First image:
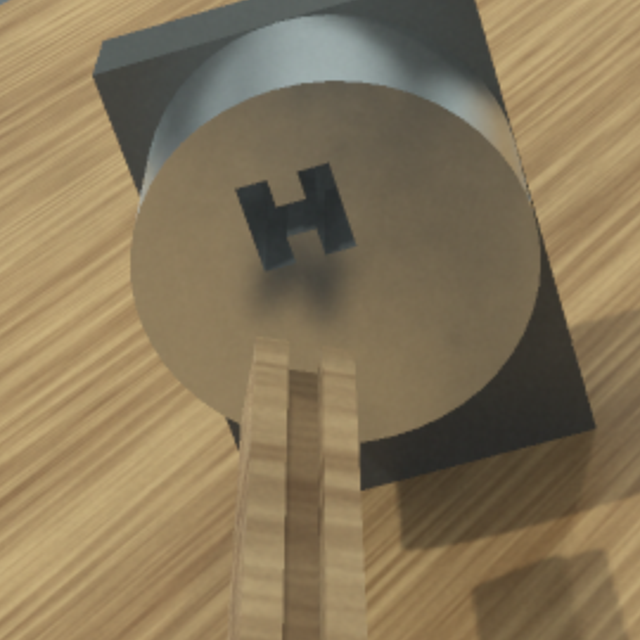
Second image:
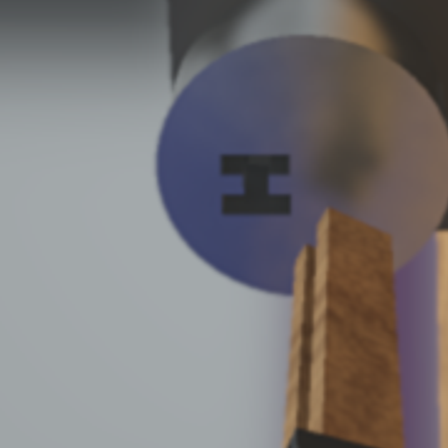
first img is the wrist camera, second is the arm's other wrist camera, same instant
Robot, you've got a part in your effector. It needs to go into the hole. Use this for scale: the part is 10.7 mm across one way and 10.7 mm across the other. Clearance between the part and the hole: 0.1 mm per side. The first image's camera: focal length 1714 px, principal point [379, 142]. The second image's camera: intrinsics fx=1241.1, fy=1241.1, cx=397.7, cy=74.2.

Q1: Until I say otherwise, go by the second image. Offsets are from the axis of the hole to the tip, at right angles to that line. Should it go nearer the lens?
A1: Yes
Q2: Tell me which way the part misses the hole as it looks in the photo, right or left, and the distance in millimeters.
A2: Right, 14.2 millimeters
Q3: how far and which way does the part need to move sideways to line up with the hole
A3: 14.2 mm left
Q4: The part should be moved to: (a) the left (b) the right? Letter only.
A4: a
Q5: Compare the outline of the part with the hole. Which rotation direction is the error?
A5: Clockwise
